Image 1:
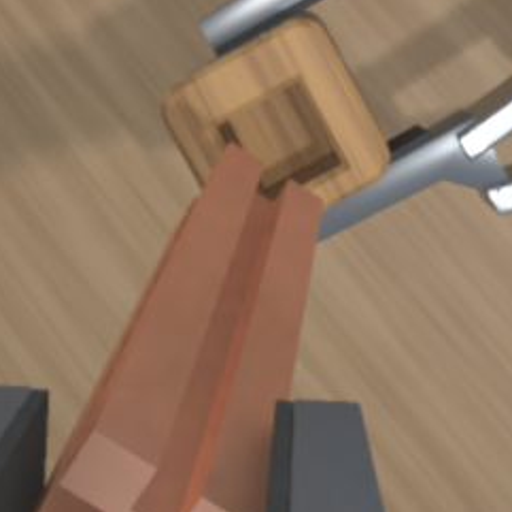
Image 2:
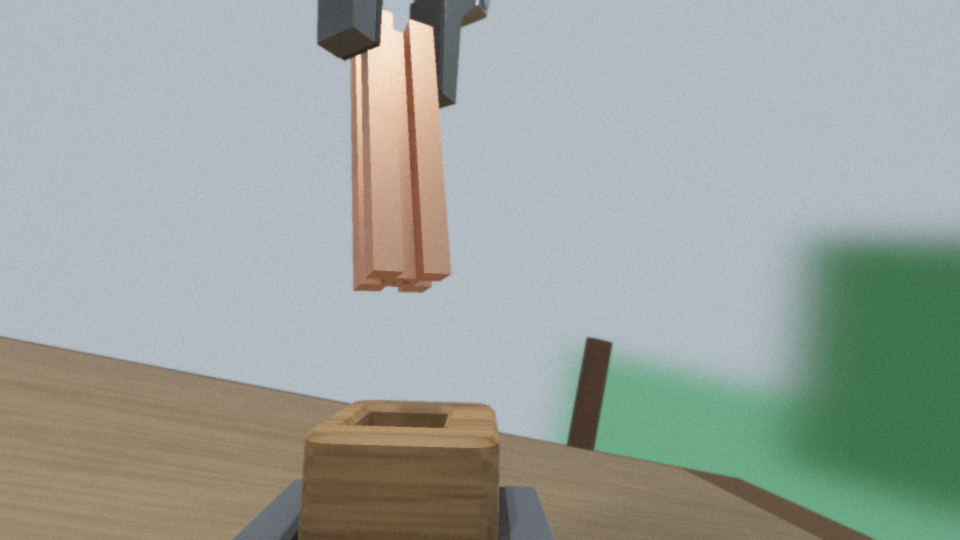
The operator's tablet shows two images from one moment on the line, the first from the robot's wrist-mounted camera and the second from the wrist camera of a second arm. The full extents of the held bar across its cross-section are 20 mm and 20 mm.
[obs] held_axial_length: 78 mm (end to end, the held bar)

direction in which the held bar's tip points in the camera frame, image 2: [0.09, 0.96, -0.28]
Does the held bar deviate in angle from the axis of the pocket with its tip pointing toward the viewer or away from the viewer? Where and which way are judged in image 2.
toward
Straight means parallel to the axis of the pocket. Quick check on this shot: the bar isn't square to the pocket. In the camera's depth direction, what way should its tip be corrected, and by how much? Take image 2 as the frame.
Away from the camera, 10°
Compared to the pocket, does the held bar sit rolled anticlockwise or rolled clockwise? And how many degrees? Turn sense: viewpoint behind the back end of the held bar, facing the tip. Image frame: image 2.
anticlockwise, 29°
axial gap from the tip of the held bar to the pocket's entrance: 32.1 mm
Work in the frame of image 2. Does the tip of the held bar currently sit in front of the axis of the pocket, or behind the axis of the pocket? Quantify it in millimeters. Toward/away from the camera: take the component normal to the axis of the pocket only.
behind, 6.9 mm
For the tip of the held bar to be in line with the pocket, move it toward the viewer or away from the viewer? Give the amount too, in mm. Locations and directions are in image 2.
toward, 6.9 mm
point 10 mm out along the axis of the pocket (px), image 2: (404, 372)
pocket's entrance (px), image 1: (278, 146)
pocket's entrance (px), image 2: (402, 414)
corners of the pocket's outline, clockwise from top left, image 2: (347, 423), (370, 405), (448, 407), (442, 426)
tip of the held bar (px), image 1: (248, 213)
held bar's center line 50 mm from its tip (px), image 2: (393, 117)
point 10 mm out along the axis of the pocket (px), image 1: (276, 156)
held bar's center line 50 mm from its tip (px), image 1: (189, 384)
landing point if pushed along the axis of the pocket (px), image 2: (395, 409)
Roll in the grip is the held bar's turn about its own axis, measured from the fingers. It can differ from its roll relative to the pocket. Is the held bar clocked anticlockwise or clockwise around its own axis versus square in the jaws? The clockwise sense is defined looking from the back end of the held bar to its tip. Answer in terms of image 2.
clockwise
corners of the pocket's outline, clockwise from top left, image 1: (215, 127), (297, 82), (342, 165), (260, 210)
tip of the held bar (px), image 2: (400, 282)
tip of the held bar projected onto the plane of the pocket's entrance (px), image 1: (259, 173)
